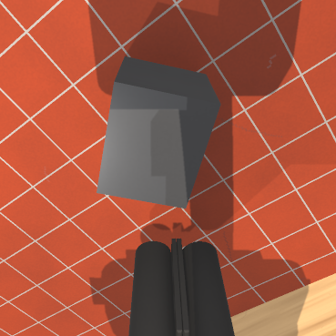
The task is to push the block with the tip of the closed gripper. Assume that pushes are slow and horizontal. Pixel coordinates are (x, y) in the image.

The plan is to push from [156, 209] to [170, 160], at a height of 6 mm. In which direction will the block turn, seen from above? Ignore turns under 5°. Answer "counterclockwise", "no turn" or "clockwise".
counterclockwise
